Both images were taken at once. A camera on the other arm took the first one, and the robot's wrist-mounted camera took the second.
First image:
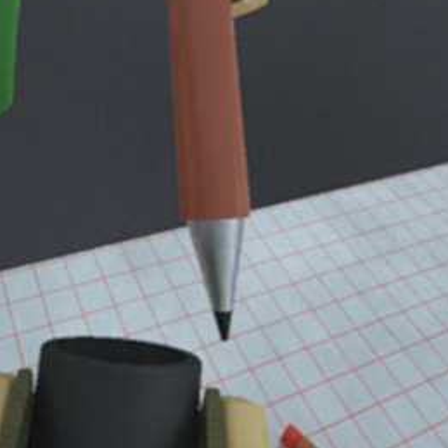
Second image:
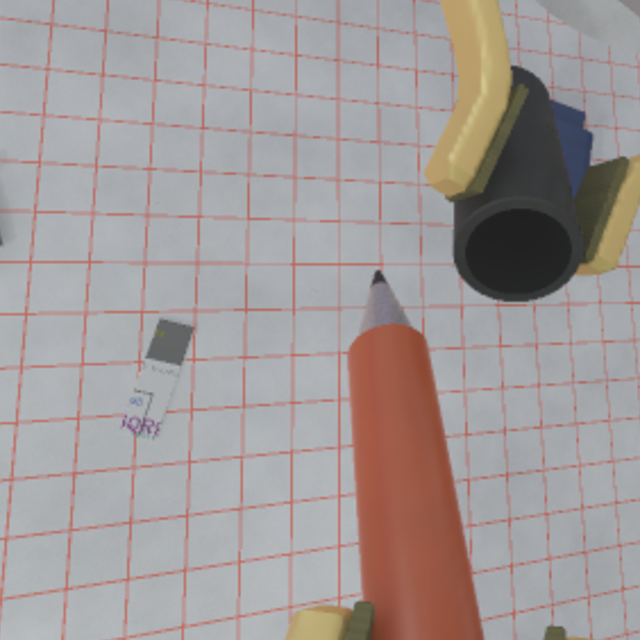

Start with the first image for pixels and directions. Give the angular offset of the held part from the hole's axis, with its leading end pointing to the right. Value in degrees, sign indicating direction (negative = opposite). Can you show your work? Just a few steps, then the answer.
Leading end at (224, 340)
50 mm back along its center line: (204, 74)
If it were straight, that would be at (235, 80)
The difference has a component of 32.5 px to the left
At about 4.85 px/mm, that's 32.5 / 4.85 = 6.7 mm
Its rear end leans asin(6.7 / 50) = 8° that way, so its leading end points to the right
Final answer: +8
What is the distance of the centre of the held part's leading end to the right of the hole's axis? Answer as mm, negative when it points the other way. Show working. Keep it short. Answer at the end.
Leading end at (224, 340), hole at (121, 350)
Gap along the axis ≈ 0.2 mm
Pushed straight in, it lands at (224, 342)
Its miss has a component of 101.6 px to the right
Scale that way ≈ 5.97 px/mm
Offset = 101.6 / 5.97 = 17.0 mm
Final answer: +17.0
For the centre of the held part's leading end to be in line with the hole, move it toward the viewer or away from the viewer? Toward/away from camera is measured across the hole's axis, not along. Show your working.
The first image: leading end at (224, 340), hole at (121, 350)
The second image: leading end at (378, 272), hole at (518, 253)
Let g be the gap along the axis, d the offset away from the first image's camera, and s the offset to the right in the first image
s ≈ 17.0 mm
In the first image it looks 3.2 mm out along the axis: 0.99 g + 0.16 d - 0.01 s = 3.2
In the second image it looks -26.7 mm across the axis (right is positive): -0.74 d - 0.67 s = -26.7
Solving: g = 0.1 mm, d = 20.7 mm
Final answer: toward
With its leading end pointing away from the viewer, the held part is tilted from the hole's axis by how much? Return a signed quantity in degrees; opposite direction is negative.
+6
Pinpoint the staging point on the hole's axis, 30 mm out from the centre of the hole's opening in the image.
(139, 153)
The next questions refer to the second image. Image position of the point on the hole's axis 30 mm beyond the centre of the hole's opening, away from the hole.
(530, 370)
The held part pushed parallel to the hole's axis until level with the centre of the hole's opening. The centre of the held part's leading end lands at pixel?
(378, 272)
